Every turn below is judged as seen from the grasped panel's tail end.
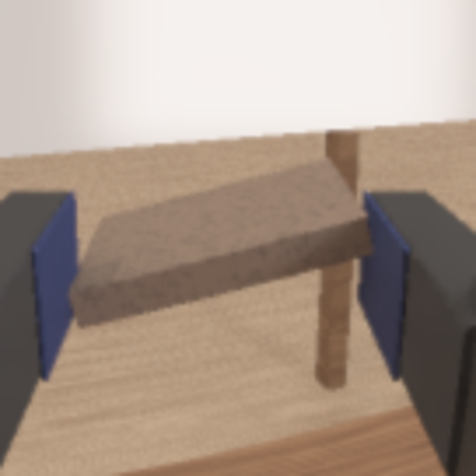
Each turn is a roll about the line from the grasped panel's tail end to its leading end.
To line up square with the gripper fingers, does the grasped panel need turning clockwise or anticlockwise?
clockwise
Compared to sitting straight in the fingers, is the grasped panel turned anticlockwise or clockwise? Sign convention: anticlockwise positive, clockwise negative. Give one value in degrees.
+15
